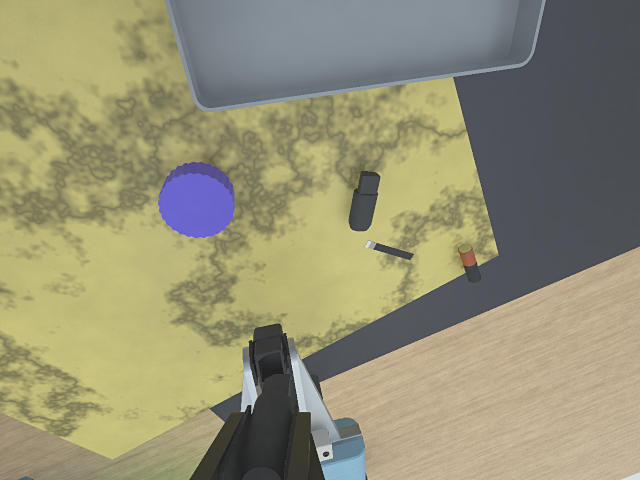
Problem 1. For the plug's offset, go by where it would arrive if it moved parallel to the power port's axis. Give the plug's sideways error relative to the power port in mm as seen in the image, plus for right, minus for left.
+2.7 mm
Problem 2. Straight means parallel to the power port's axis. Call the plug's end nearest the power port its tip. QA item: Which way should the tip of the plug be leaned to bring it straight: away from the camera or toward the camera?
The tip should be leaned 3° away from the camera.
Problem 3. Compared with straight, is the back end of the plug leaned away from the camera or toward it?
Away from the camera
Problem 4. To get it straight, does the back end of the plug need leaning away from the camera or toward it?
Toward the camera
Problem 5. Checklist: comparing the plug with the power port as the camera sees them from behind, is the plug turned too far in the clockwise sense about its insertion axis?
Yes
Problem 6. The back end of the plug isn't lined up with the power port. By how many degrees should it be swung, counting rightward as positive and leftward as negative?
+7°
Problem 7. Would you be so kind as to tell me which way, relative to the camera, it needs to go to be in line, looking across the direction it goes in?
Away from the camera
